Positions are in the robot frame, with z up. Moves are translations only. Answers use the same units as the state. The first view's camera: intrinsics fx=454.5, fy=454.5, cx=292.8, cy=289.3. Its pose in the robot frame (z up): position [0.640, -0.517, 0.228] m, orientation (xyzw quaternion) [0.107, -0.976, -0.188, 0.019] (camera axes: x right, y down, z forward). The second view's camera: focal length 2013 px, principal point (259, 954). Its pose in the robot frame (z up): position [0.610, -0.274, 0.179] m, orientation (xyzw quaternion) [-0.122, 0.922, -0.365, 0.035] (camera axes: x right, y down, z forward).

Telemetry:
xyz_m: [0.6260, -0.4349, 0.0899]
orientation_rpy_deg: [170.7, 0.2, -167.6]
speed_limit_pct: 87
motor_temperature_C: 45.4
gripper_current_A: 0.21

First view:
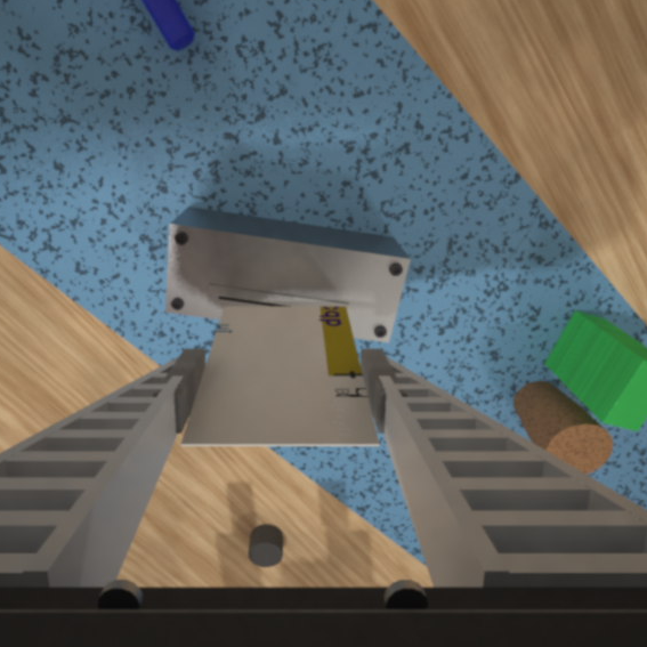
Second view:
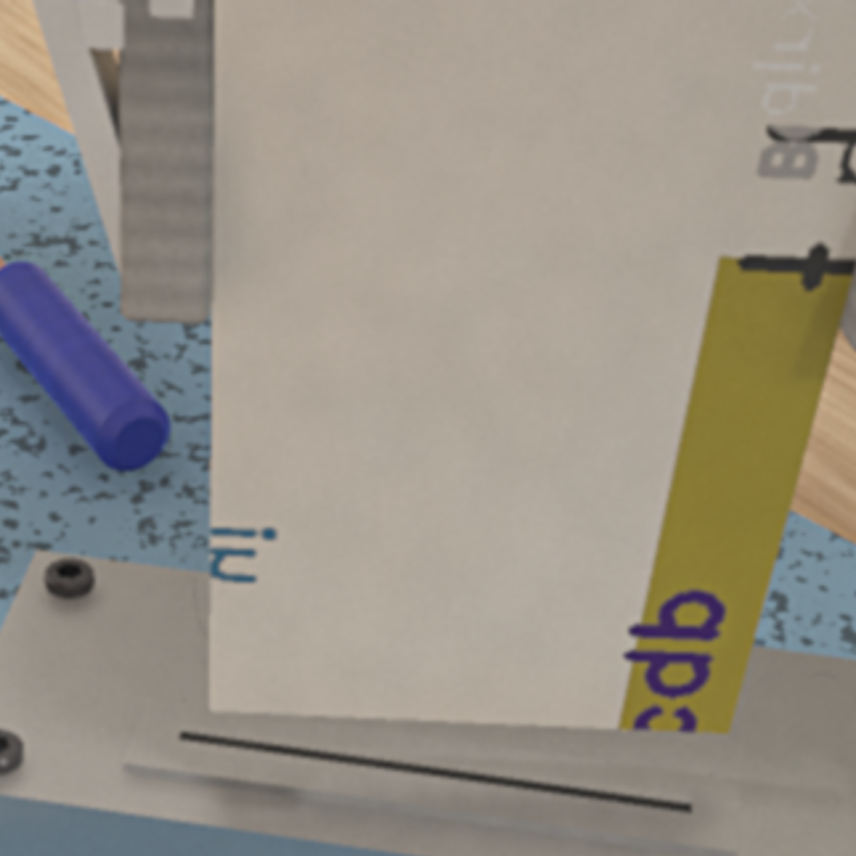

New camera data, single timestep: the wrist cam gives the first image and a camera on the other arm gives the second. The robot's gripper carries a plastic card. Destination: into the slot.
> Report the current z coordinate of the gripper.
0.0899

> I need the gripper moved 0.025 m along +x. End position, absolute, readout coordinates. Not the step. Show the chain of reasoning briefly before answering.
Now at [0.6260, -0.4349, 0.0899]
Move by [0.0250, 0.0000, 0.0000]
x: 0.6260 + 0.0250 = 0.6510
y: -0.4349 + 0.0000 = -0.4349
z: 0.0899 + 0.0000 = 0.0899
Answer: [0.6510, -0.4349, 0.0899]
